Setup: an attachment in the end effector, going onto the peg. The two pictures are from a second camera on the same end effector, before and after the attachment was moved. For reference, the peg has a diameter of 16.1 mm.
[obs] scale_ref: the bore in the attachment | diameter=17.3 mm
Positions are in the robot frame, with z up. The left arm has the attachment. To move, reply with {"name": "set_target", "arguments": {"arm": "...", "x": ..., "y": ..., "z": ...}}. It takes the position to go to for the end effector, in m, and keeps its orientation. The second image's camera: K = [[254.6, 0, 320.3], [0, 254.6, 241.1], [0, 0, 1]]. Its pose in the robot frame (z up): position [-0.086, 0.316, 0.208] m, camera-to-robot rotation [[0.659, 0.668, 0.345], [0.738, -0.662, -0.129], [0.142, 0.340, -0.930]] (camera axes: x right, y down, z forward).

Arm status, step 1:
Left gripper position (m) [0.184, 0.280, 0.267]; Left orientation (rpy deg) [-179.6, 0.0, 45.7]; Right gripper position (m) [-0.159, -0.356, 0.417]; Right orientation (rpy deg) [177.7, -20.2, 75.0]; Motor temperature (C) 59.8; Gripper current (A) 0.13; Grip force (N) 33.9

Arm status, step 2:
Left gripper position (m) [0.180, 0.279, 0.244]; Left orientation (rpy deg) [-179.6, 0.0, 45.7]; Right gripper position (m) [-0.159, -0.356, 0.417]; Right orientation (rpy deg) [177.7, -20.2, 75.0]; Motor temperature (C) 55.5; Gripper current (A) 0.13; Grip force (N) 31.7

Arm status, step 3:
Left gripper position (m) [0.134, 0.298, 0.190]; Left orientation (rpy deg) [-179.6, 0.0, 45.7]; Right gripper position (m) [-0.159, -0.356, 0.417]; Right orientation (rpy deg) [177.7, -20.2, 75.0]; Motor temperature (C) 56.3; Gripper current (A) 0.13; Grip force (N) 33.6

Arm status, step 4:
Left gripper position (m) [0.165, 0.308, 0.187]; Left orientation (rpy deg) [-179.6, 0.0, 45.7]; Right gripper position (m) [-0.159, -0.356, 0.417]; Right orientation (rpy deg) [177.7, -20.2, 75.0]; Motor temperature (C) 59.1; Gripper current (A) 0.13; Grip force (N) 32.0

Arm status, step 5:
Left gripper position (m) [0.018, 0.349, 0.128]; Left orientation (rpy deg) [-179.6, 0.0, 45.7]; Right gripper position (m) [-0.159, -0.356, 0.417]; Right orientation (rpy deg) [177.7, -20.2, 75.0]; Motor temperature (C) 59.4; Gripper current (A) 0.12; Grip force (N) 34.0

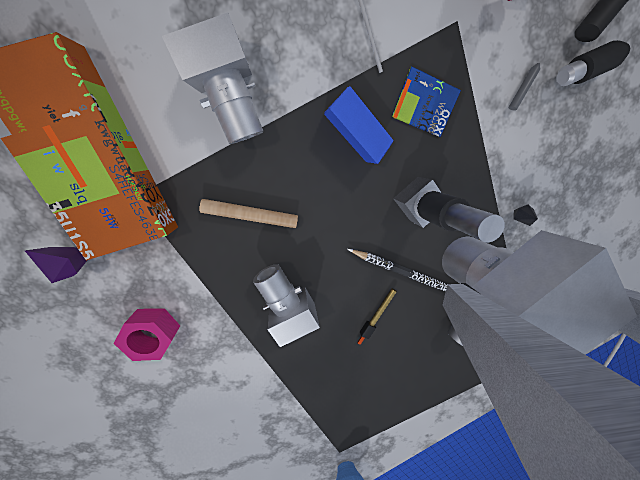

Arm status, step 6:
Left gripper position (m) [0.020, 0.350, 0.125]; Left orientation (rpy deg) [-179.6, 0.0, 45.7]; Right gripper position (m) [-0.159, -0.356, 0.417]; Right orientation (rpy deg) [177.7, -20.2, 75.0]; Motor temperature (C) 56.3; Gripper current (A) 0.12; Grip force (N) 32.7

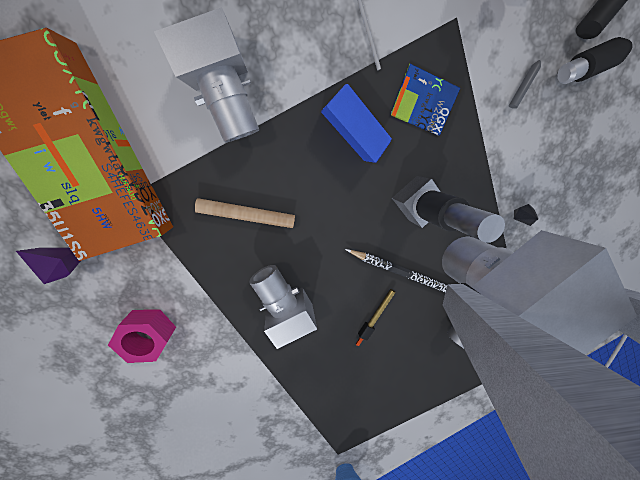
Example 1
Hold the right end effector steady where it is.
{"name": "set_target", "arguments": {"arm": "right", "x": -0.159, "y": -0.356, "z": 0.417}}
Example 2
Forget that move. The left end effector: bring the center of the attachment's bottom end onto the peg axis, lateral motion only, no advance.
{"name": "set_target", "arguments": {"arm": "left", "x": 0.018, "y": 0.371, "z": 0.125}}
